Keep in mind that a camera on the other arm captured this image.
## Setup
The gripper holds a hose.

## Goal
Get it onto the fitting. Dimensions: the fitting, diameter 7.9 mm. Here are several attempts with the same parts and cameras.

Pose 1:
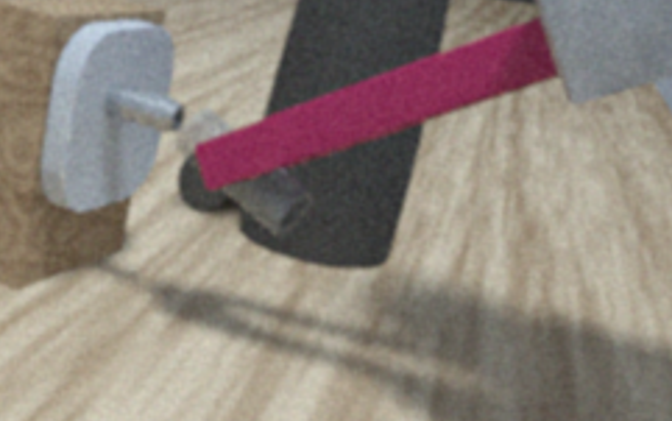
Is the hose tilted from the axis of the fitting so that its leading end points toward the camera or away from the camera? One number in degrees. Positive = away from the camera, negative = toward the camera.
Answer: +0.6
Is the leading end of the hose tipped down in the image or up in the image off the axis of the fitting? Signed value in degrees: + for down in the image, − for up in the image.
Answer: -20.7
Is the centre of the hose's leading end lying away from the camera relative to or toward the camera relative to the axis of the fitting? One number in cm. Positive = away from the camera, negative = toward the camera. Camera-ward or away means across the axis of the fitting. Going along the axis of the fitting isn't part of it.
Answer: +0.18
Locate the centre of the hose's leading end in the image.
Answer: (193, 129)
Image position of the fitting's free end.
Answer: (178, 118)
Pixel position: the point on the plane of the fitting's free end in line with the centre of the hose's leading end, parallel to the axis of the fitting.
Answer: (180, 125)

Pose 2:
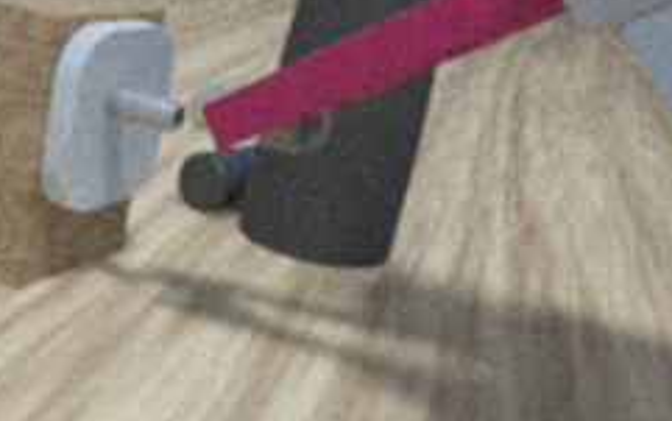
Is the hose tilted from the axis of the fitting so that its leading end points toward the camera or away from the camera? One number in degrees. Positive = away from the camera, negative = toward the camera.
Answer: +18.8
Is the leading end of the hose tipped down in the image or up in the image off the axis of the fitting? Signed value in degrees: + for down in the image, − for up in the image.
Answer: +2.8
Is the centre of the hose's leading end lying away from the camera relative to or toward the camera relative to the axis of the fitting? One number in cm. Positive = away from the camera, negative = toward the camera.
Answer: +0.75
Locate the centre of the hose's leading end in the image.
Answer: (206, 105)
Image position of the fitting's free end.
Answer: (178, 118)
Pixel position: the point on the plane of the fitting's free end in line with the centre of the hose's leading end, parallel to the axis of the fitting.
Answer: (199, 103)
